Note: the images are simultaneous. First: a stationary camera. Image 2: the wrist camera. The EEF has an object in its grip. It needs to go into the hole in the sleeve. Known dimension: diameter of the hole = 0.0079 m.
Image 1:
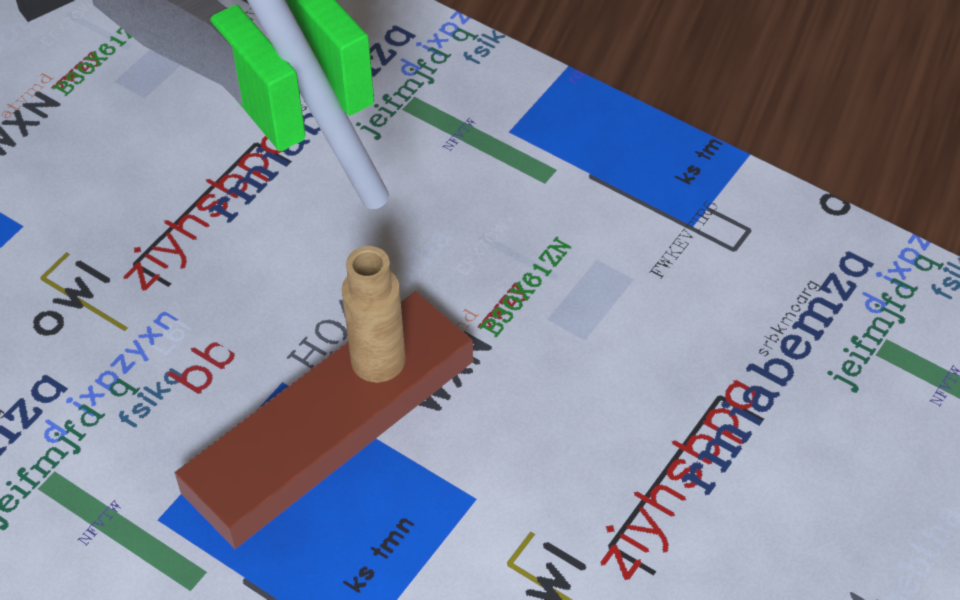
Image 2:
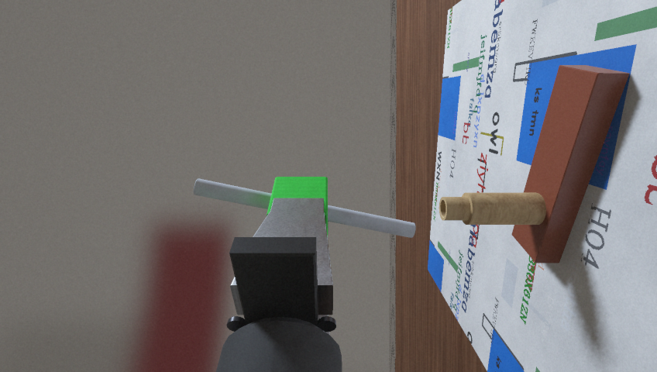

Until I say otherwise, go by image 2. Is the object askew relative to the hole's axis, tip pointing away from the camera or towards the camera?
away
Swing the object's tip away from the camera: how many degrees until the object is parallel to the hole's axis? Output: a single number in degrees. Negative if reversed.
-10
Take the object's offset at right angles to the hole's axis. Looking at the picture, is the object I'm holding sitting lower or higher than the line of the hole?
lower
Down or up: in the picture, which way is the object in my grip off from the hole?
down
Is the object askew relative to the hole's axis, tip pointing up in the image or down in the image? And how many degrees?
11° down
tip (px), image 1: (375, 196)
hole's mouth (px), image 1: (367, 263)
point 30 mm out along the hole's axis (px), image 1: (359, 190)
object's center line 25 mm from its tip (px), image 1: (347, 146)
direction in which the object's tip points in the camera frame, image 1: [0.23, 0.45, 0.86]
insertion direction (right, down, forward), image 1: [0.02, 0.59, 0.81]
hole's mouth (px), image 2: (442, 208)
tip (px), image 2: (412, 230)
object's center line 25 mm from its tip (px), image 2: (362, 220)
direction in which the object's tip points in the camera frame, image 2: [0.97, 0.21, 0.15]
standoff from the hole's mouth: 15.1 mm
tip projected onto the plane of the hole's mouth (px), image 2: (443, 230)
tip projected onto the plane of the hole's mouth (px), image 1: (378, 232)
